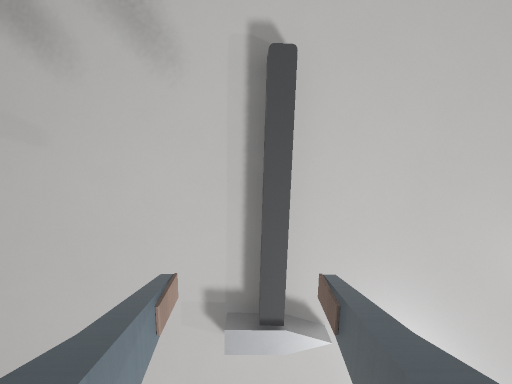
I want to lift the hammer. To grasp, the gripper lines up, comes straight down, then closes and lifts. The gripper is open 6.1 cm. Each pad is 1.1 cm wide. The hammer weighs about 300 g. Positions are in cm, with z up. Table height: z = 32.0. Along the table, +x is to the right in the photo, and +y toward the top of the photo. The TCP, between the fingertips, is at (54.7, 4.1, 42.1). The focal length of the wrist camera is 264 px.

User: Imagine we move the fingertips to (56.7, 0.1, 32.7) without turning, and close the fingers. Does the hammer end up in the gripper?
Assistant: Yes.

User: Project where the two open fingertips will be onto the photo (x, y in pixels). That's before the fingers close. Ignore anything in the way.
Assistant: (236, 270) and (311, 270)

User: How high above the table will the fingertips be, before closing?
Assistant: 0.7 cm

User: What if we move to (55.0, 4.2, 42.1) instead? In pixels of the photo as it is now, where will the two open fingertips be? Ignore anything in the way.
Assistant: (185, 282) and (325, 282)
